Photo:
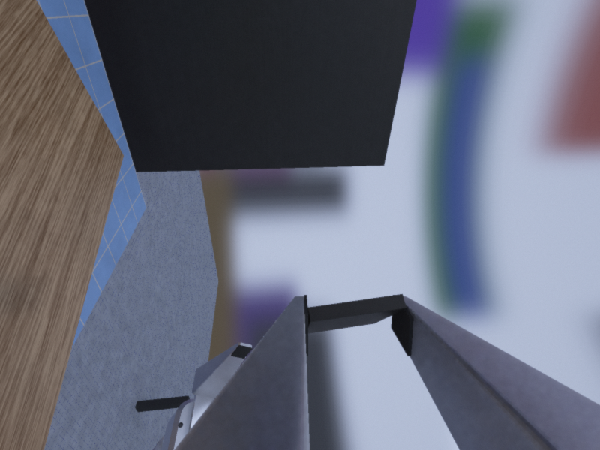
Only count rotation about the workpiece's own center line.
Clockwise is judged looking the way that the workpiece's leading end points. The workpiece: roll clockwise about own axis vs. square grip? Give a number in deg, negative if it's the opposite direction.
-8

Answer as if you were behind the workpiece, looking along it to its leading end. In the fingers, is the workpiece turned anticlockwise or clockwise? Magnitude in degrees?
anticlockwise, 8 degrees

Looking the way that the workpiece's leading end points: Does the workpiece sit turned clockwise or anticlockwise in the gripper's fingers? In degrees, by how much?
anticlockwise, 8 degrees

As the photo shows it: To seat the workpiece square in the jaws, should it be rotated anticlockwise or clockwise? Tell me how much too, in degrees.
clockwise, 8 degrees
